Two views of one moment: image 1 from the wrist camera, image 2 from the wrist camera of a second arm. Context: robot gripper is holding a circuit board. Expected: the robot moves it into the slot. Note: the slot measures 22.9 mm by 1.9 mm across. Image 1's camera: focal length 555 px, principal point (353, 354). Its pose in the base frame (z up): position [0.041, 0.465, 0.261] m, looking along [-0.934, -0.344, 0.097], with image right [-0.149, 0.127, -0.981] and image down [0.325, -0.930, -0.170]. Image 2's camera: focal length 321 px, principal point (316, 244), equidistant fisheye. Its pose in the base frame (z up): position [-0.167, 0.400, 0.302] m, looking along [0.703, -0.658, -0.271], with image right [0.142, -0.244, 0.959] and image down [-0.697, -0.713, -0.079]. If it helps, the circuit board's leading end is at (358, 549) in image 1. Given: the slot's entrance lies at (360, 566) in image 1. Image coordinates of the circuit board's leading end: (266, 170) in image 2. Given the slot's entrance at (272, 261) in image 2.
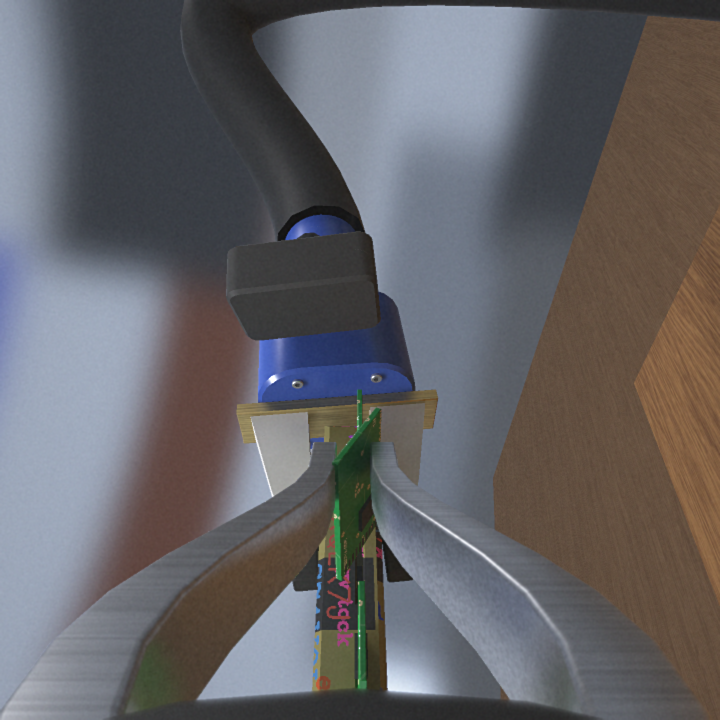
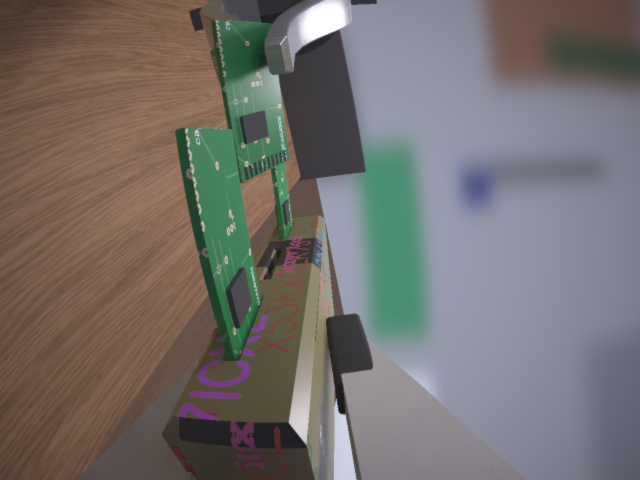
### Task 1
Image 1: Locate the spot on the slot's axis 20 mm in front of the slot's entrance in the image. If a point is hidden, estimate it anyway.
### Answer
(360, 536)

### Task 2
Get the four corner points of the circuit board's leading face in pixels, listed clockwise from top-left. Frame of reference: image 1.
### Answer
(373, 520), (378, 522), (341, 581), (336, 578)

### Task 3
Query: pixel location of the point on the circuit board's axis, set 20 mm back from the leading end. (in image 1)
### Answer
(358, 501)

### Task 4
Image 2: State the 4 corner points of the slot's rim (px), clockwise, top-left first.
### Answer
(275, 248), (281, 248), (269, 278), (261, 278)

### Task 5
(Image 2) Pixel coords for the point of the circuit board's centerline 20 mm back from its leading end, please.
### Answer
(255, 103)

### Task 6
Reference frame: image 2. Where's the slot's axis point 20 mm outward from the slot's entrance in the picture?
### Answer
(262, 194)

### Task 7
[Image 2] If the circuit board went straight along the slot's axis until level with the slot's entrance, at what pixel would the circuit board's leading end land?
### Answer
(278, 253)

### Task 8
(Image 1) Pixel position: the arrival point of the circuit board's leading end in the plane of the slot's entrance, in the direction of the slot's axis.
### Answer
(357, 587)

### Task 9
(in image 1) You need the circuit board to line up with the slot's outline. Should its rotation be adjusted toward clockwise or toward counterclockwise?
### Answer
It should be adjusted toward counterclockwise.

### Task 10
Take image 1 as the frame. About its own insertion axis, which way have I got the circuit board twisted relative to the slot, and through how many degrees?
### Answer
Clockwise, through 28 degrees.

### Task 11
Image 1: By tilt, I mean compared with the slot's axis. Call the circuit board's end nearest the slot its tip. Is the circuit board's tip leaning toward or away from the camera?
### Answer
It's leaning toward the camera.

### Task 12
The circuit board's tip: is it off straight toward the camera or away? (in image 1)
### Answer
Toward, by 10°.

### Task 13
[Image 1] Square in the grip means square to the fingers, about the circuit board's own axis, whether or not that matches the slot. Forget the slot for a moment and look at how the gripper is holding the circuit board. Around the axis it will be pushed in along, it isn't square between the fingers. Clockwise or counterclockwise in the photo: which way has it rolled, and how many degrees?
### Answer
clockwise, 28 degrees

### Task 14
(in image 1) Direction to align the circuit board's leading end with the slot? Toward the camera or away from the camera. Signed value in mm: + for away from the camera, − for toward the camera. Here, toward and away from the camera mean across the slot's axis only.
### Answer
7.0

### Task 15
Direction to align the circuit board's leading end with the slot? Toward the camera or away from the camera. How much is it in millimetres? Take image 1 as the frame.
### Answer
Away, 7.0 mm
